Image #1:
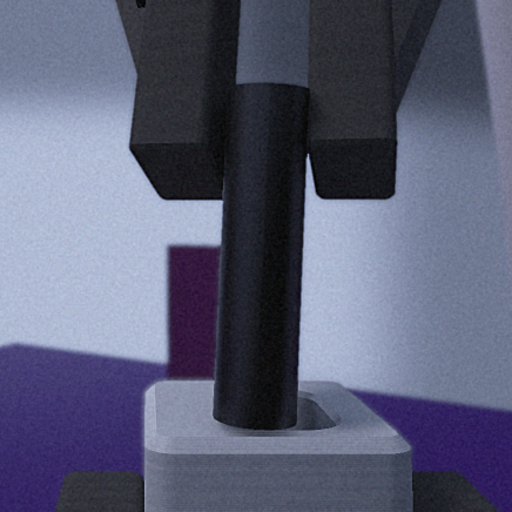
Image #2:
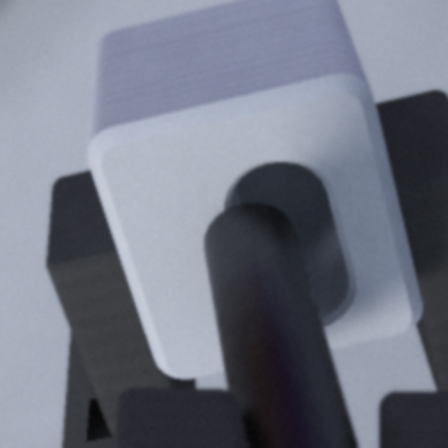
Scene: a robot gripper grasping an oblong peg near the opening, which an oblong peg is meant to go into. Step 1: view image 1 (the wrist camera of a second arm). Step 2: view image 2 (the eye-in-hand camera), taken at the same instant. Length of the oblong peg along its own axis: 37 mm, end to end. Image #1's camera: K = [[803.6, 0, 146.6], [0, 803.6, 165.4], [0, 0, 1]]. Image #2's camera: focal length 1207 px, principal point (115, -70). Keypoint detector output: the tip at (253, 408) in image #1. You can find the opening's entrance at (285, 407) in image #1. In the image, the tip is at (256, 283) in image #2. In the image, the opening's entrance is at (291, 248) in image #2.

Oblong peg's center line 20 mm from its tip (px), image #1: (260, 239)
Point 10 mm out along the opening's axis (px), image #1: (284, 324)
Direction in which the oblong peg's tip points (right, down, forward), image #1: [-0.05, 1.00, -0.06]
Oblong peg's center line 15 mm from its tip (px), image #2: (280, 387)
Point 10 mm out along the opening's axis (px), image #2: (303, 313)
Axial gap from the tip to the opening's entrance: 0.6 mm
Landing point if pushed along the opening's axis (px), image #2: (256, 280)
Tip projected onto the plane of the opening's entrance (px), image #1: (253, 413)
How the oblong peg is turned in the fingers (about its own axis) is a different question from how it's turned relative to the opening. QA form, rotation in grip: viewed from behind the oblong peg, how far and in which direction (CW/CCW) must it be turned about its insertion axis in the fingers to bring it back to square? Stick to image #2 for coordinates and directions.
10° CW
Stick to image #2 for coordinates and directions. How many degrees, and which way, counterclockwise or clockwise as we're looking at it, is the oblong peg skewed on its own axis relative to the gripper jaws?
10 degrees counterclockwise
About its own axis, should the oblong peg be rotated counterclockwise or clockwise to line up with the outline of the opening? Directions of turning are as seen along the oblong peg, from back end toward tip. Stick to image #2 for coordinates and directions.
Counterclockwise
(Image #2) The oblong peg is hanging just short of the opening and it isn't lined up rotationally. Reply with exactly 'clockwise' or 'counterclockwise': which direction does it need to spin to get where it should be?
counterclockwise
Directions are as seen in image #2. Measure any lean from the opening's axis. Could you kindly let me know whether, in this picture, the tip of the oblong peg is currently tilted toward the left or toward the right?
The tip is tilted toward the left.
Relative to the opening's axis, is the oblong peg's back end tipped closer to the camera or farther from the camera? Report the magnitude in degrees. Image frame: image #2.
0°
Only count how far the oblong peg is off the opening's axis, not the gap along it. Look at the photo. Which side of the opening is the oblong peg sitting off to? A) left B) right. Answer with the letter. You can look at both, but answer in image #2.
A
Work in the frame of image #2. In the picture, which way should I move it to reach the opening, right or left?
right
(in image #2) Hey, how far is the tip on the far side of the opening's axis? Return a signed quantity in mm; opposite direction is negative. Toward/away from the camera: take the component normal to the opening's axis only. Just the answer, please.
3.2
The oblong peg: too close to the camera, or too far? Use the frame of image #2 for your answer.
Too far
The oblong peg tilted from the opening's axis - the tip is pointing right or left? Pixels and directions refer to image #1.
Left
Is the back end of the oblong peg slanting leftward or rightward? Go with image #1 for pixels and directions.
It slants rightward.
